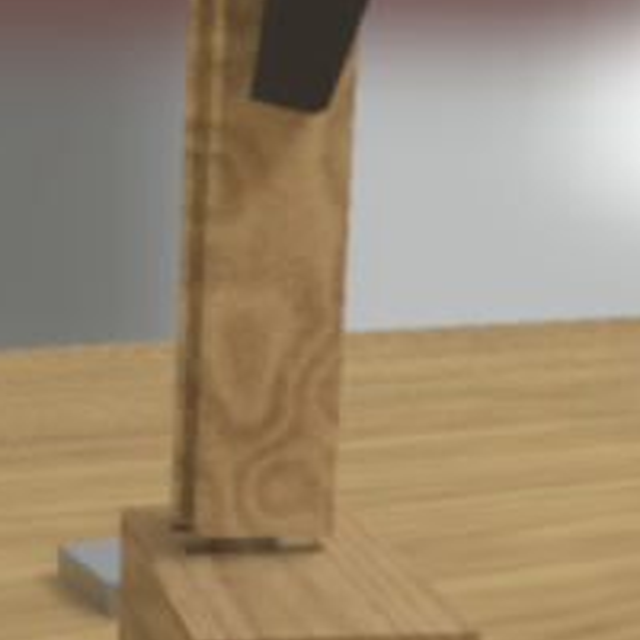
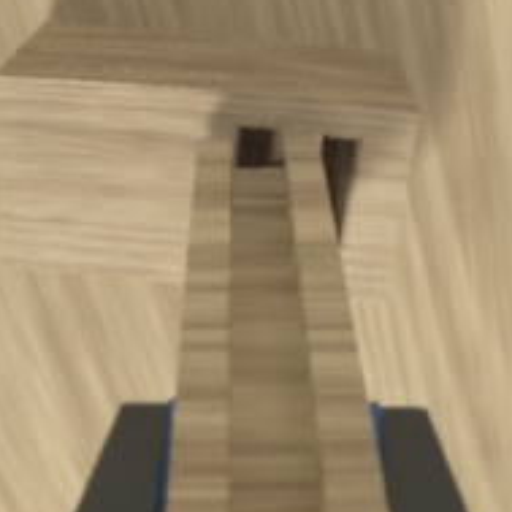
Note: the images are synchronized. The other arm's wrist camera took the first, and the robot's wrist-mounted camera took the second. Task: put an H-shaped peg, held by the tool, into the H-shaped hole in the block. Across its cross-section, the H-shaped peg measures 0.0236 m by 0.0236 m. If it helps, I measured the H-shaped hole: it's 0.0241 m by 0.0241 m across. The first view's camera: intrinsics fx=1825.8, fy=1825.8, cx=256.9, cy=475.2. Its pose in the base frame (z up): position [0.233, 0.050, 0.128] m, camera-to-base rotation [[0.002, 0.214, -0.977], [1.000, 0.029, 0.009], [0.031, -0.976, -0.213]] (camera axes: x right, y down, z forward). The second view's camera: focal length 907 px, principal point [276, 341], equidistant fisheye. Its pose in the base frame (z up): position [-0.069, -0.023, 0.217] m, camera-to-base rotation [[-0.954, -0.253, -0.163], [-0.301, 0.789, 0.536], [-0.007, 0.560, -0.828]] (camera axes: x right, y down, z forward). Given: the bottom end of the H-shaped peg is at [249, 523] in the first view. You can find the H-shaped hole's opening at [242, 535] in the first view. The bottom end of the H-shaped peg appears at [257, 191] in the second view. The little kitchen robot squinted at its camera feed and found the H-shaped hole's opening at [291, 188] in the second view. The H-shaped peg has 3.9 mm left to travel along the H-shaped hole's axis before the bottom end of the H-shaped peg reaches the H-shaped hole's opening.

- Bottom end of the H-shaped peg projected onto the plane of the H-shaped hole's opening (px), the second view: [258, 184]
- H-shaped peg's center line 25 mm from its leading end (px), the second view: [260, 253]
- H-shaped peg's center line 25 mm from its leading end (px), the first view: [255, 385]
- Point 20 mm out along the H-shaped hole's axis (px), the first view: [245, 428]
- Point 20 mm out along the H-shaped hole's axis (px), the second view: [292, 232]
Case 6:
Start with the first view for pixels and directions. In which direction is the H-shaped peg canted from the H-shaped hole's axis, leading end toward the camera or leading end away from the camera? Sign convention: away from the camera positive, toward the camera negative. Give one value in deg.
-3.0
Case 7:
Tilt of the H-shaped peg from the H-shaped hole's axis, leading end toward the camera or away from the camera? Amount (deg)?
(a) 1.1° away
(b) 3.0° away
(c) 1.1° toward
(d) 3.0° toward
d
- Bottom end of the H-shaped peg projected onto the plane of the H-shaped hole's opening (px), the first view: [249, 544]
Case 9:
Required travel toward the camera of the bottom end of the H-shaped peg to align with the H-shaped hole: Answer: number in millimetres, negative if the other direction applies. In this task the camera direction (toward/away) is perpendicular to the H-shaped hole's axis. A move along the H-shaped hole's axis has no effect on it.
-6.9
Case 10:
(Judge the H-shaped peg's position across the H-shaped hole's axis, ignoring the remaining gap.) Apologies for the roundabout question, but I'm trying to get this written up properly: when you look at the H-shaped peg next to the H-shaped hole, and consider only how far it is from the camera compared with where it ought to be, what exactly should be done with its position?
Move it farther from the camera
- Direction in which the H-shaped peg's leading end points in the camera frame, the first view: [-0.04, 0.99, 0.16]
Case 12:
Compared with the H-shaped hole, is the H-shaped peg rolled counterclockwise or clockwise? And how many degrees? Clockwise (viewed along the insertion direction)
5.4° counterclockwise
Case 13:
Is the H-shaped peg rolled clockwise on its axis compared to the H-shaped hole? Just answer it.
No
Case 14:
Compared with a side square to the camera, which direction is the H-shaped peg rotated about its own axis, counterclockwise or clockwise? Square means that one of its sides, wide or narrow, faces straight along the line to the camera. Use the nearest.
Counterclockwise
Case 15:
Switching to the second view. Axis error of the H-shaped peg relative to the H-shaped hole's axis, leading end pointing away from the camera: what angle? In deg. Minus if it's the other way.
-1.6
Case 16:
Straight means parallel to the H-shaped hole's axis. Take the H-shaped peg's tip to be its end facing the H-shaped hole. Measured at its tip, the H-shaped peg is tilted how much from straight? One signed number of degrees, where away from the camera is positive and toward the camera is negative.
-1.6°
